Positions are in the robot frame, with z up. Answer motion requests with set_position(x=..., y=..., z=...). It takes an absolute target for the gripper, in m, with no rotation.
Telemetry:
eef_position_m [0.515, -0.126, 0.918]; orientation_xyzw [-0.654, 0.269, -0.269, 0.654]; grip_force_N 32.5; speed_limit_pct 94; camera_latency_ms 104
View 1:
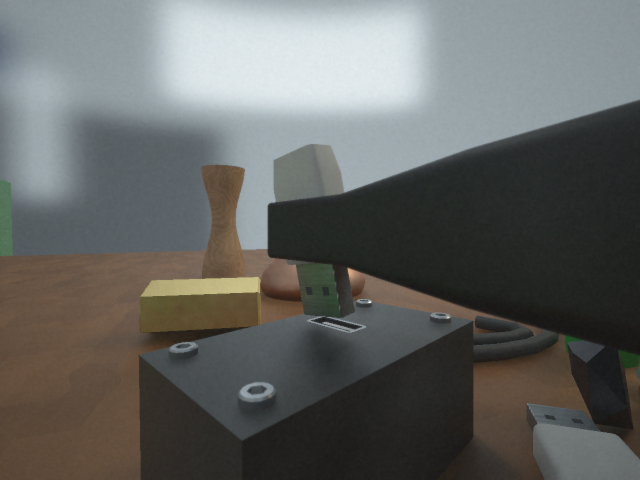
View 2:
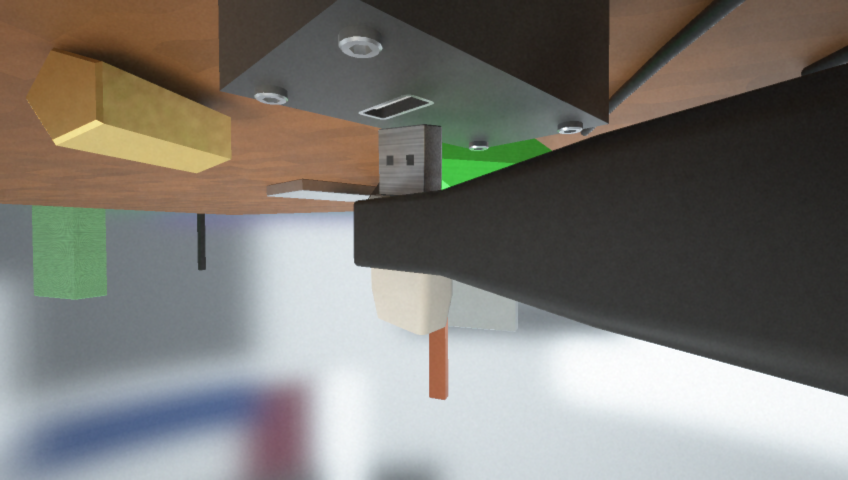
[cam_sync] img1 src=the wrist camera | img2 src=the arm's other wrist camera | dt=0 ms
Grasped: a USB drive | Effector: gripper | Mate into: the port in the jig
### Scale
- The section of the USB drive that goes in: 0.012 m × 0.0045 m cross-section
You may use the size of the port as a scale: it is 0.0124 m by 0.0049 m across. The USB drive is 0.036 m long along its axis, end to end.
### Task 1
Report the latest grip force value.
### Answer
32.5 N
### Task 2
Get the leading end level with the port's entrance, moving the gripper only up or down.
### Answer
set_position(x=0.515, y=-0.126, z=0.915)
